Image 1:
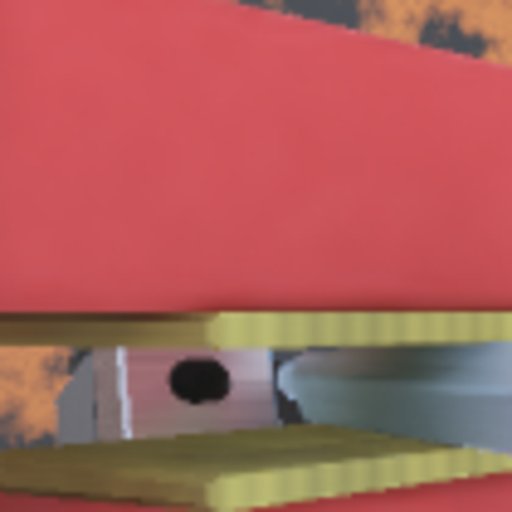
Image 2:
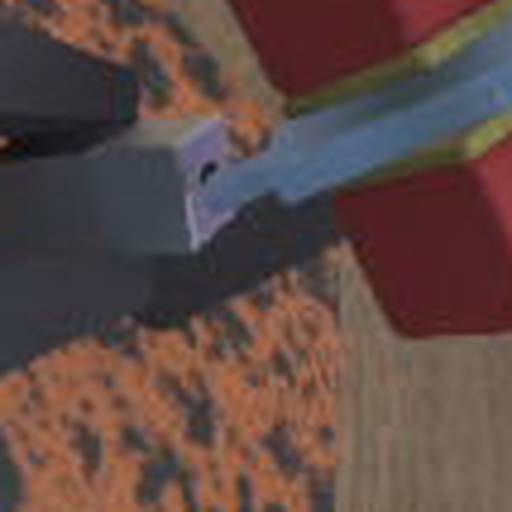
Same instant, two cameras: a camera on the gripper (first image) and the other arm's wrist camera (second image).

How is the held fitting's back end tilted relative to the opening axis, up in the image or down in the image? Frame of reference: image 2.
Up
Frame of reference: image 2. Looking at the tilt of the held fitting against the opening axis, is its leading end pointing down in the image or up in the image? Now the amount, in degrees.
17° down
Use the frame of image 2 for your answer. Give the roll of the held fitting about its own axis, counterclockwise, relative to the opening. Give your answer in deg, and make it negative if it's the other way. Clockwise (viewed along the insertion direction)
+22
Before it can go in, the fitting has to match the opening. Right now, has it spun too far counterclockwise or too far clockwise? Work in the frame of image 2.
counterclockwise
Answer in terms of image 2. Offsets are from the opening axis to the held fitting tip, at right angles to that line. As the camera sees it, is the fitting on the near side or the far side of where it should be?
the near side
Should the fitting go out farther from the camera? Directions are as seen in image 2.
Yes
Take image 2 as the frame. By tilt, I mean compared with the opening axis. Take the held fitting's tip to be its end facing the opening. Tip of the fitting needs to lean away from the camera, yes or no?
No
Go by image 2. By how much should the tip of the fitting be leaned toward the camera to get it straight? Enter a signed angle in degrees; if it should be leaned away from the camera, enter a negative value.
7°
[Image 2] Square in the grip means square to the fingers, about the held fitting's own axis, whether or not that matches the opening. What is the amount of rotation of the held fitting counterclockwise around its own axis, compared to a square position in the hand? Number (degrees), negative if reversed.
+22
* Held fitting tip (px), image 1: (302, 374)
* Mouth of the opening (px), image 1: (200, 381)
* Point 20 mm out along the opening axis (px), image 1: (289, 287)
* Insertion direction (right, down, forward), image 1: [-0.34, 0.31, 0.89]
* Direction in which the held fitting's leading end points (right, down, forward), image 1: [-0.40, 0.00, 0.92]
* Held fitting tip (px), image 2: (213, 194)
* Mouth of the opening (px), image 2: (210, 180)
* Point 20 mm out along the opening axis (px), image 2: (427, 160)
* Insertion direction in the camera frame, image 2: [-0.84, 0.09, 0.53]
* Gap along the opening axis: 2.8 mm
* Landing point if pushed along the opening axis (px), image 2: (183, 197)
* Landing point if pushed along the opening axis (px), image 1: (290, 385)
